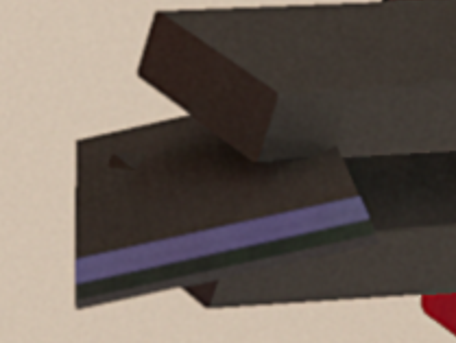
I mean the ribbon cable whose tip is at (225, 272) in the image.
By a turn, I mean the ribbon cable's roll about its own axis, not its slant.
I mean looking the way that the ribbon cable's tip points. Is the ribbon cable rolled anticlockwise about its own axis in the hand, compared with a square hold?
No
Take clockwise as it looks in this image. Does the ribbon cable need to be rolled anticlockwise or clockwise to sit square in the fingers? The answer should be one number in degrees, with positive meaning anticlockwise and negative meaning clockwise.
-28.5
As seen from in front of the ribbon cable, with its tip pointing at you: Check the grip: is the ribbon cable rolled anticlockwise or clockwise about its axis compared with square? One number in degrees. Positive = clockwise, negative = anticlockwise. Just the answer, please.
-28.5
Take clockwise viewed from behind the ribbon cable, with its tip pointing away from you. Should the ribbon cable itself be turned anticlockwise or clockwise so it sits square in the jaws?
Anticlockwise
